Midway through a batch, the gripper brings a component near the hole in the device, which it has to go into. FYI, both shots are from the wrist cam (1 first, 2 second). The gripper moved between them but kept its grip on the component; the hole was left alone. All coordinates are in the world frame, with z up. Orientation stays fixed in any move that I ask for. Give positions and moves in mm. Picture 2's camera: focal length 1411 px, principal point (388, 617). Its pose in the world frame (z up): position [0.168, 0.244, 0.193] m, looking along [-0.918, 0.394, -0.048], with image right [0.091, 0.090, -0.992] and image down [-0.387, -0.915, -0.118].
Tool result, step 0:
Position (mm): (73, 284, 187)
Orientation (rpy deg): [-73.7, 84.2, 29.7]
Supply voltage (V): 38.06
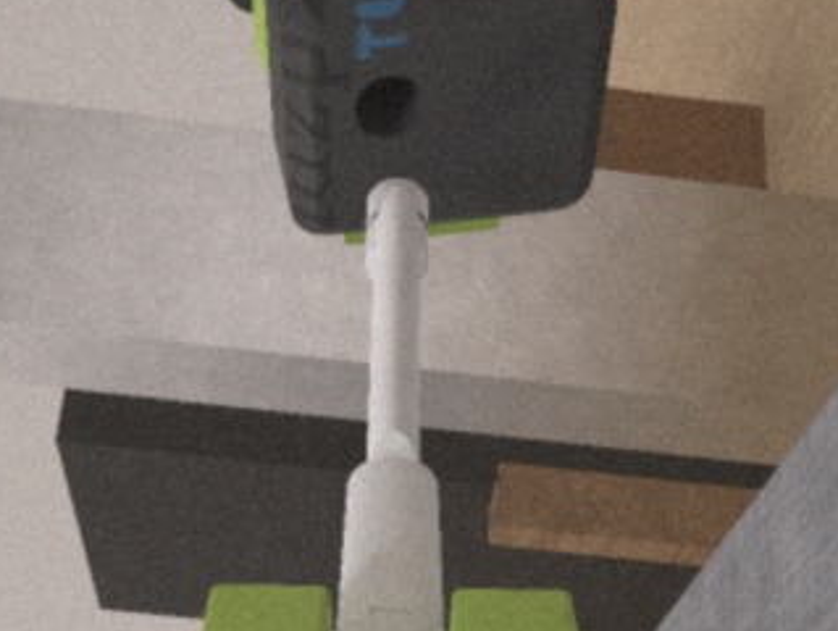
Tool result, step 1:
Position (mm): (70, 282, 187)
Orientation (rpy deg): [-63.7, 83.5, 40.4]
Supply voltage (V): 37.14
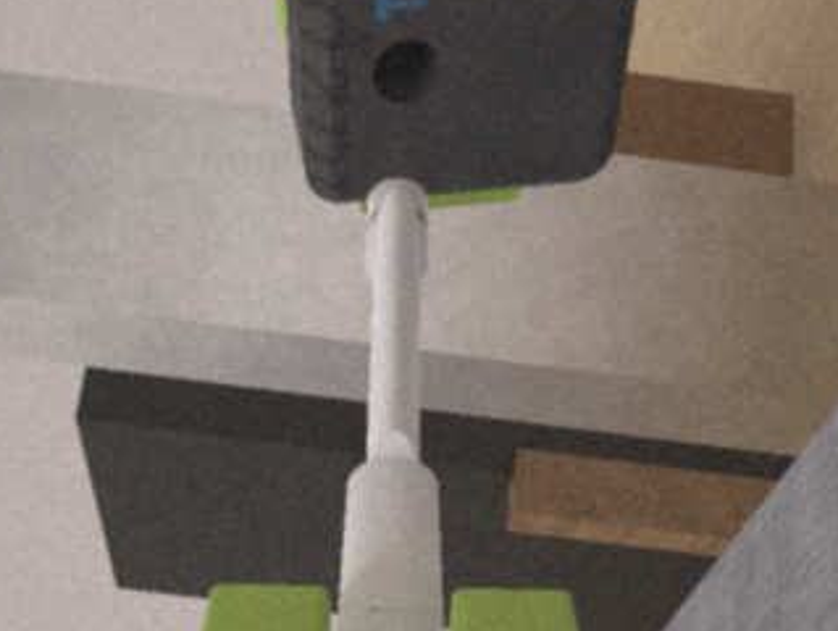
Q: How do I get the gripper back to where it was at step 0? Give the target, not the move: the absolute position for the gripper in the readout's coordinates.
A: (73, 284, 187)
